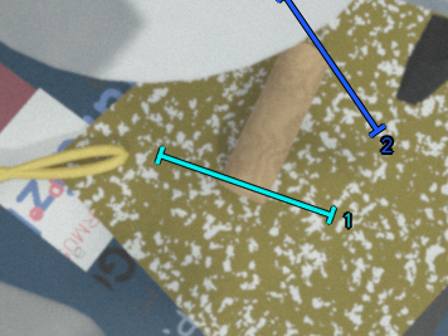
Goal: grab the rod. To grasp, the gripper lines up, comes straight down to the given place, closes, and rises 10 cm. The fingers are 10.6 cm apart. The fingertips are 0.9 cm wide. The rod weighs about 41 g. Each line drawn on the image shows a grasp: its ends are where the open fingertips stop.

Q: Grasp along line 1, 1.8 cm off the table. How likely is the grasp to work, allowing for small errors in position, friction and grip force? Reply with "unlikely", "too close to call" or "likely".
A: likely
